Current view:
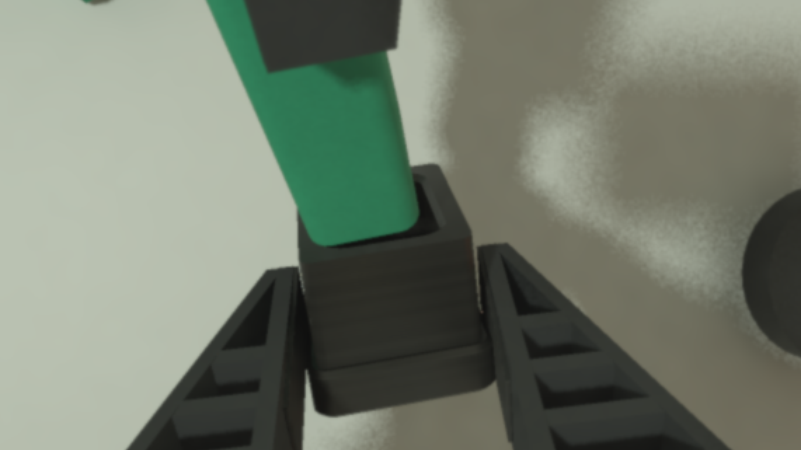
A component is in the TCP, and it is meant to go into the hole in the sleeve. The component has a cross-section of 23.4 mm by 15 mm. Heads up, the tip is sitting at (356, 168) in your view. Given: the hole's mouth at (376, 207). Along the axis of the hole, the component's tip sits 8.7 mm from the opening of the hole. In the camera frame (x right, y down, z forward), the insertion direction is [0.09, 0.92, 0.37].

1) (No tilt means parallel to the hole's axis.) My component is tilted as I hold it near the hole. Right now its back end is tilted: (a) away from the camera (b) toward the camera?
b
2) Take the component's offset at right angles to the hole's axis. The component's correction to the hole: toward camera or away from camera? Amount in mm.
Away from camera, 6 mm.
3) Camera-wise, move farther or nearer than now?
Farther
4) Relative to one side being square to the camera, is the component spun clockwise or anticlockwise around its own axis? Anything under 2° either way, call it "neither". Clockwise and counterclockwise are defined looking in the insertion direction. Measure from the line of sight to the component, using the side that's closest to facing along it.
Clockwise
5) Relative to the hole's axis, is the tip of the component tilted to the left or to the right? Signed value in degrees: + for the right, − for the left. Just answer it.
5
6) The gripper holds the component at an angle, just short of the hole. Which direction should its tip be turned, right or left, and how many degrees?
Left, 5 degrees
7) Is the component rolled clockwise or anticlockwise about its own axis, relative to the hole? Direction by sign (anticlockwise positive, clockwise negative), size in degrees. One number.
-3
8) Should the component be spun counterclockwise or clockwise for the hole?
Counterclockwise
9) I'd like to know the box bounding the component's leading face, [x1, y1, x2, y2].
[296, 95, 421, 249]
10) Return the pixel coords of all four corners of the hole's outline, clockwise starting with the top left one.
(319, 187), (418, 172), (442, 230), (325, 248)
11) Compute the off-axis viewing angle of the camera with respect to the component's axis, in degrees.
37
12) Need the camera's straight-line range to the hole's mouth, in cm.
13.4 cm
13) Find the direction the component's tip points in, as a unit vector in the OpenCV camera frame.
[0.09, 0.55, 0.83]
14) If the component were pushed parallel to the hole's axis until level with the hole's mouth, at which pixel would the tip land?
(364, 225)
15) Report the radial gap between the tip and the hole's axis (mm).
6
